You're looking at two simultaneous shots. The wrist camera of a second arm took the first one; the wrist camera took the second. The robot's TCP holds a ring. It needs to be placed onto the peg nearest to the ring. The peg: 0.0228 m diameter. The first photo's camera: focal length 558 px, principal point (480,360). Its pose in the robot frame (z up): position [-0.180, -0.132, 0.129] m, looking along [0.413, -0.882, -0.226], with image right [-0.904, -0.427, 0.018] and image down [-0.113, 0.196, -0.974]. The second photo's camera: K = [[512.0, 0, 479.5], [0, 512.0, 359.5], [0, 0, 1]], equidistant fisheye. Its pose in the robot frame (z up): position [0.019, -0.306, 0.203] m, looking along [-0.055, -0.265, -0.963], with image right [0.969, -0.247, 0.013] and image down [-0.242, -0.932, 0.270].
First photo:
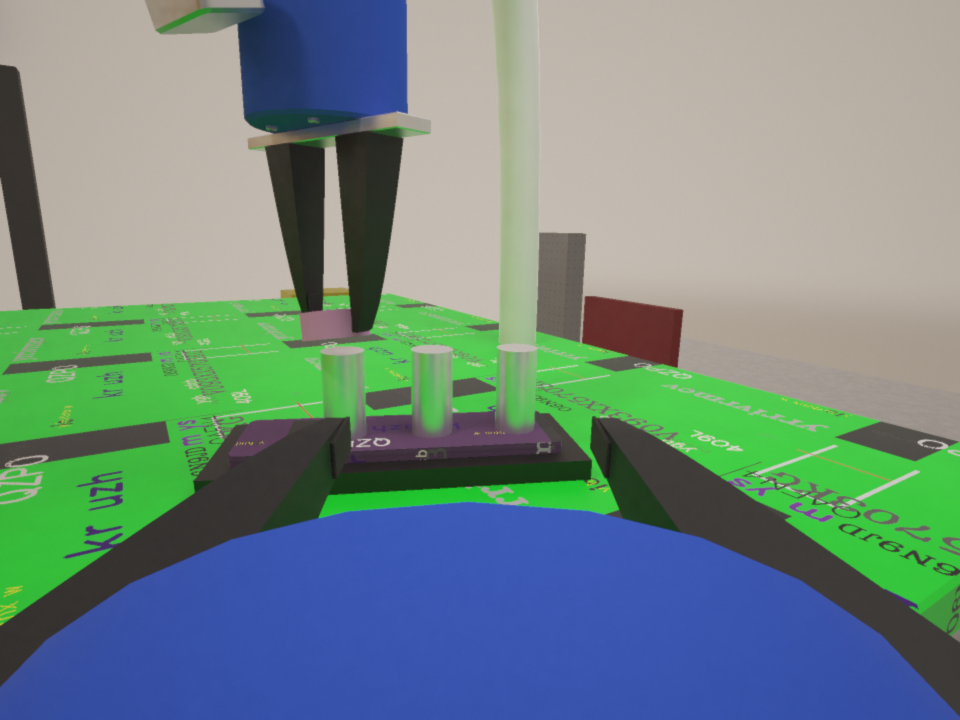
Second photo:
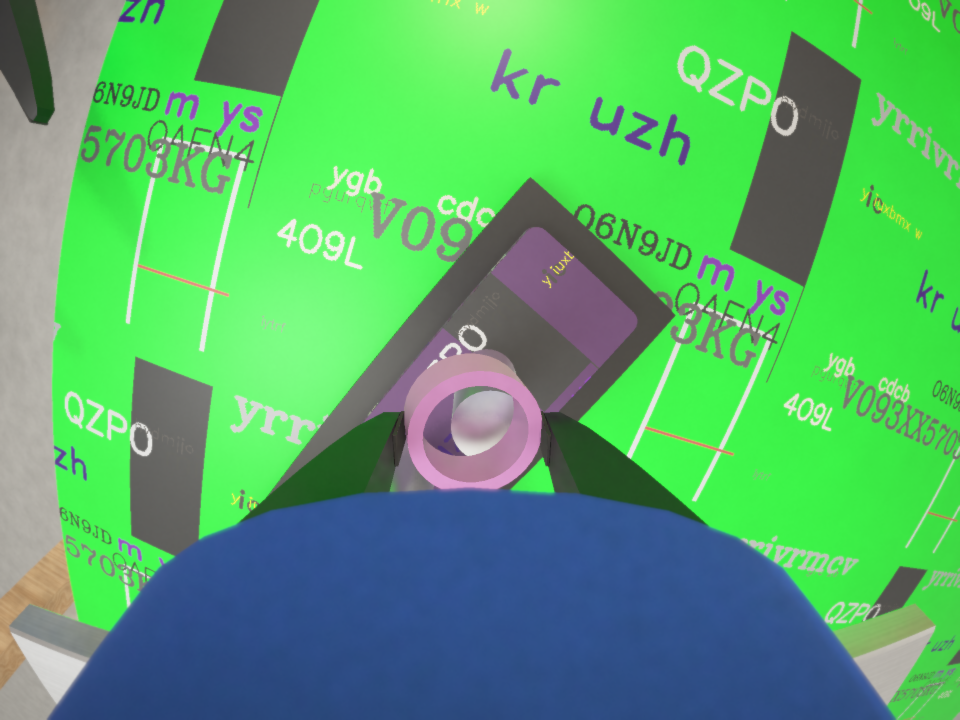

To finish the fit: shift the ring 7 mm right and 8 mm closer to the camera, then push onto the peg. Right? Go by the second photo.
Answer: No. That move goes the wrong way. Tilt the ring's rear end 11 degrees left and 3 degrees closer to the camera, pivoting on its leading end. Shift the ring 7 mm right and 8 mm farther from the camera. Then slide it straight on.
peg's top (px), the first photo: (342,350)
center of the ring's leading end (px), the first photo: (337,338)
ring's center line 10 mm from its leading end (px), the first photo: (334,319)
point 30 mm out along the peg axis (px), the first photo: (340,294)
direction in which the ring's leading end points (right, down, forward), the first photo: [0.10, 0.99, 0.07]
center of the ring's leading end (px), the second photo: (466,413)
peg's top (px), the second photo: (490,427)
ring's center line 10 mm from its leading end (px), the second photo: (473,429)
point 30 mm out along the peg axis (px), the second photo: (493,476)
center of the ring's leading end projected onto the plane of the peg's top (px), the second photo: (466,402)
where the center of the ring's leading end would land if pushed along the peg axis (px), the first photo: (337,354)
